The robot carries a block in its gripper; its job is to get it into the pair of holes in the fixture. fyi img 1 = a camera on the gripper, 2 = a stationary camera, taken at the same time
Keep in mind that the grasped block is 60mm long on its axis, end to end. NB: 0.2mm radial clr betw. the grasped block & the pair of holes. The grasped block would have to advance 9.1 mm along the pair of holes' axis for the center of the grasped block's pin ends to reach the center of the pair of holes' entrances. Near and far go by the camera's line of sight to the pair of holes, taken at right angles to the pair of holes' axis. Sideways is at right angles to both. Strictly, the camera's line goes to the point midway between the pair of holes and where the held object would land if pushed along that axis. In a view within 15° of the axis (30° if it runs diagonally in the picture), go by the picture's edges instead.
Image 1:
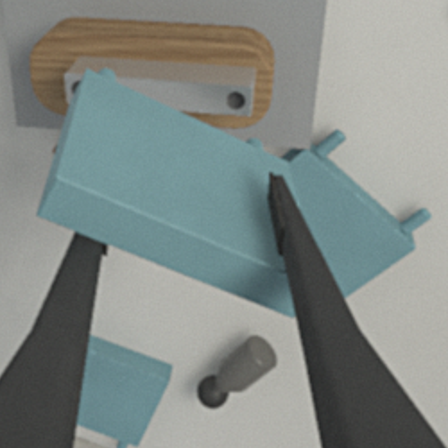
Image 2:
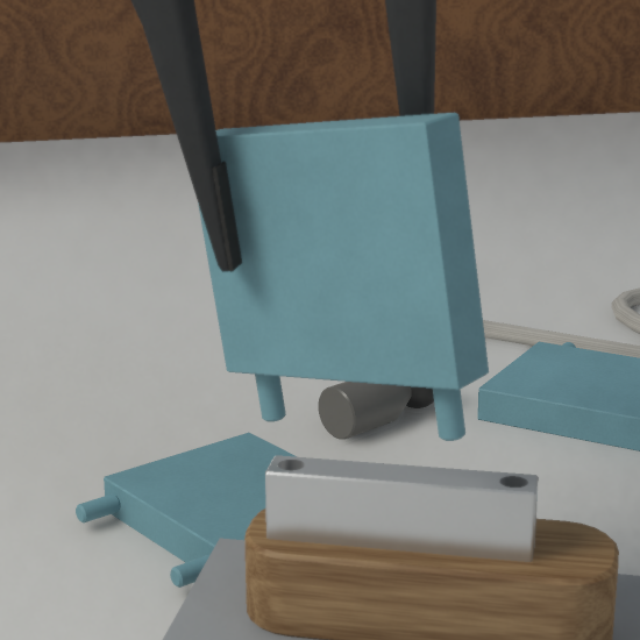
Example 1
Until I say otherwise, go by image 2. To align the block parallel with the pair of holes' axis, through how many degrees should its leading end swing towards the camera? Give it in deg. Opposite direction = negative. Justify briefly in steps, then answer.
If it were straight, the block would be seen about 67° from end-on
It's seen about 72° from end-on
Its tail end leans 72 - 67 = 5° farther from the camera, so its leading end points closer to the camera
Final answer: -5
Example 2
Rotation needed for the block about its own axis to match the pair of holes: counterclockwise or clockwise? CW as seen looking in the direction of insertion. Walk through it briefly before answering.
Across its leading end, its midline runs from [265, 417] to [463, 438]
Matched to the pair of holes, that would run from [240, 436] to [483, 418]
So it's rolled about 27° clockwise
Final answer: counterclockwise
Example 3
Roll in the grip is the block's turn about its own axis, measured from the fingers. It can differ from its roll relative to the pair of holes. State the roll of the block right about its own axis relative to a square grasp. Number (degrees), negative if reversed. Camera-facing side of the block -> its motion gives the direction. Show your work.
Across its leading end, its midline runs from [265, 417] to [463, 438]
Square in the fingers, that would run from [239, 437] to [483, 417]
So it's rolled about 28° left
Final answer: -28
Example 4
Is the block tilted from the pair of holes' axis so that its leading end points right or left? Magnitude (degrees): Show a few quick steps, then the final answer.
Leading end at [359, 427]
50 mm back along its center line: [322, 180]
If it were straight, that would be at [360, 181]
The difference has a component of 37.9 px left
At about 5.3 px/mm, that's 37.9 / 5.3 = 7.2 mm
Its tail end leans asin(7.2 / 50) = 8° that way, so its leading end points right
Final answer: right, 8 degrees
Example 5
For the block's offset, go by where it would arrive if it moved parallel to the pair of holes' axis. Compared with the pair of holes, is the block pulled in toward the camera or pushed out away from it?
Pushed out
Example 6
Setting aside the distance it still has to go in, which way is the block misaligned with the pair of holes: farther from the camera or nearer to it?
Farther
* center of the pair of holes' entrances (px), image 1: [156, 95]
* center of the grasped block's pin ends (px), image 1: [181, 111]
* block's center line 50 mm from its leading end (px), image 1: [182, 221]
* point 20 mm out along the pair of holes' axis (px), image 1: [143, 124]
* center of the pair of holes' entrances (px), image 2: [400, 473]
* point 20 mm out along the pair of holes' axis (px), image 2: [402, 380]
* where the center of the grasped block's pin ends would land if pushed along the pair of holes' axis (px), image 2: [358, 469]
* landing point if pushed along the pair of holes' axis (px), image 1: [186, 98]
